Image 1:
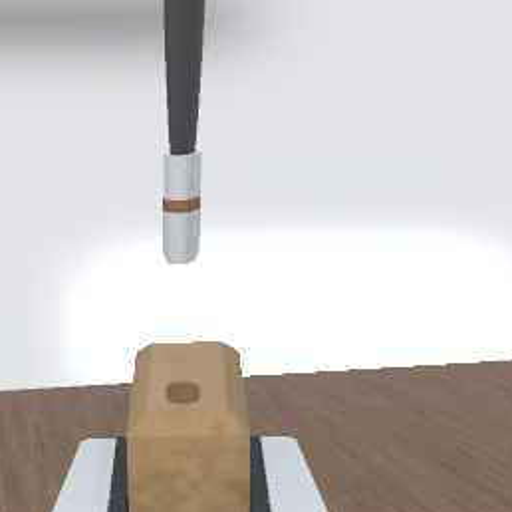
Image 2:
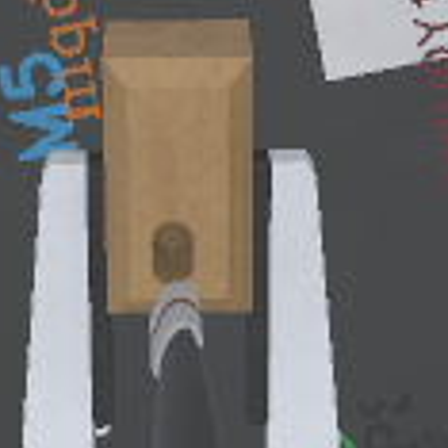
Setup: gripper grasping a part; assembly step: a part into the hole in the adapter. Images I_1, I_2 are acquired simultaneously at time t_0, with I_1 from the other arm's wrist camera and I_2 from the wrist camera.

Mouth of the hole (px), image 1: [183, 392]
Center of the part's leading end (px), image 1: [181, 261]
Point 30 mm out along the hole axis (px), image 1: [179, 141]
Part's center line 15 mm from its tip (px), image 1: [183, 129]
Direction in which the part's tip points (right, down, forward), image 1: [-0.01, 0.96, 0.29]
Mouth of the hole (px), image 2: [173, 254]
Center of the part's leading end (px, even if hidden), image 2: [173, 305]
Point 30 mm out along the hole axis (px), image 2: [173, 385]
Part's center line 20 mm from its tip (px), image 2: [179, 385]
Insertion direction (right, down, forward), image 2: [0.00, -0.36, 0.93]
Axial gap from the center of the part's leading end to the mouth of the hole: 16 mm
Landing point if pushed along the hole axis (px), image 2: [172, 241]
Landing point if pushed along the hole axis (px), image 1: [182, 387]
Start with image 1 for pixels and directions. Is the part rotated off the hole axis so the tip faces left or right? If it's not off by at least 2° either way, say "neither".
neither
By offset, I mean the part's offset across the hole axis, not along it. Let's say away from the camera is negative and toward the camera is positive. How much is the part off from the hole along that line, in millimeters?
-1 mm
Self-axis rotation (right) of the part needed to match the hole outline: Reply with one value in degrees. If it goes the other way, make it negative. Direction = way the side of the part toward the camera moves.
25
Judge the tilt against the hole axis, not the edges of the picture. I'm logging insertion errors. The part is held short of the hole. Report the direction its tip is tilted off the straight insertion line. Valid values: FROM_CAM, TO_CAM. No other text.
TO_CAM
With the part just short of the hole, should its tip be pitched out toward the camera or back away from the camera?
Back away from the camera
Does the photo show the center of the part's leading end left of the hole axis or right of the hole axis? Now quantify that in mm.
0 mm
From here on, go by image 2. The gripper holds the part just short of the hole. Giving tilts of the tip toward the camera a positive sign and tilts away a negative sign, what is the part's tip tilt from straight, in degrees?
-4°
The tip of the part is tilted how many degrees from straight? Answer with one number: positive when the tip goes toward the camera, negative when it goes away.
-4°
